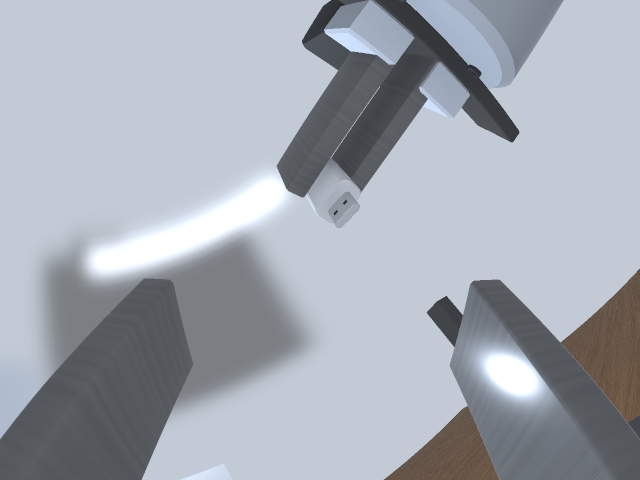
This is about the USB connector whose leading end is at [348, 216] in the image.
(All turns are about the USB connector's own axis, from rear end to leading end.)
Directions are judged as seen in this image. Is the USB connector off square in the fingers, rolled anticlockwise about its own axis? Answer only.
No
